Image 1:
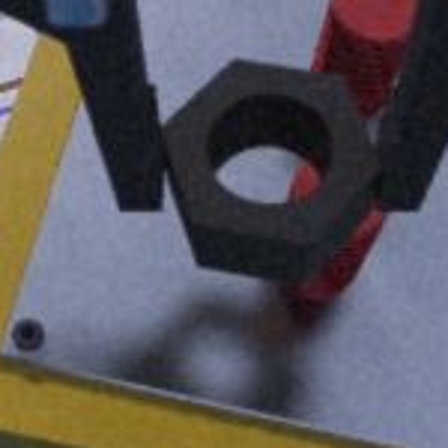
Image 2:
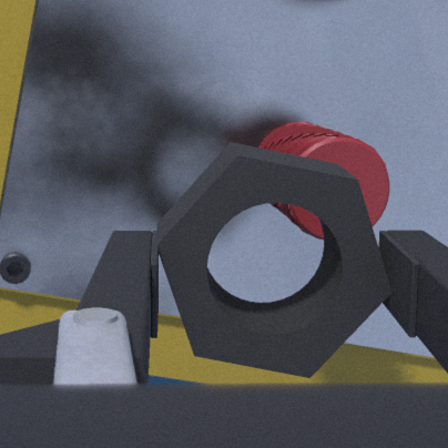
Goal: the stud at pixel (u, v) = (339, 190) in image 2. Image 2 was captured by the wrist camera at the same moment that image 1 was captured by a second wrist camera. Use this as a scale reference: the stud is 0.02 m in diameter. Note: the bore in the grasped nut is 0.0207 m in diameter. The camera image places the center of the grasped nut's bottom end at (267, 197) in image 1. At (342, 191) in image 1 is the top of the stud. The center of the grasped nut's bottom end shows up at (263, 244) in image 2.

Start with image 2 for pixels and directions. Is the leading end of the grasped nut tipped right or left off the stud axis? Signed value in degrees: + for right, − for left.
6
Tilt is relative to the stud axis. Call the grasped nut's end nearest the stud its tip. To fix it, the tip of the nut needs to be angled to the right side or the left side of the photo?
It needs to be angled to the left side.
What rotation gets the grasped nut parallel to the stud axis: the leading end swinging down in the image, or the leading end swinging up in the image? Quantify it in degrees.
0°
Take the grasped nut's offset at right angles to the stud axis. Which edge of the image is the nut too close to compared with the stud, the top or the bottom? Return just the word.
bottom
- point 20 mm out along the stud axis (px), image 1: (366, 134)
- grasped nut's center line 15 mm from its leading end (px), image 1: (269, 153)
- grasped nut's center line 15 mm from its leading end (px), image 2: (273, 266)
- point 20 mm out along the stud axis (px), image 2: (376, 211)
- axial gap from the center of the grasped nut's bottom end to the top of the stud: 0.9 cm
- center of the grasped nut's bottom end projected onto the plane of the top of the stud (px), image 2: (252, 232)
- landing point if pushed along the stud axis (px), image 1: (260, 221)
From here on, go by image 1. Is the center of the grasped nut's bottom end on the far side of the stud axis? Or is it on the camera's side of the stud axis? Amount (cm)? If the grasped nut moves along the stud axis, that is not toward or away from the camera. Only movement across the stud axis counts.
camera's side, 1.2 cm
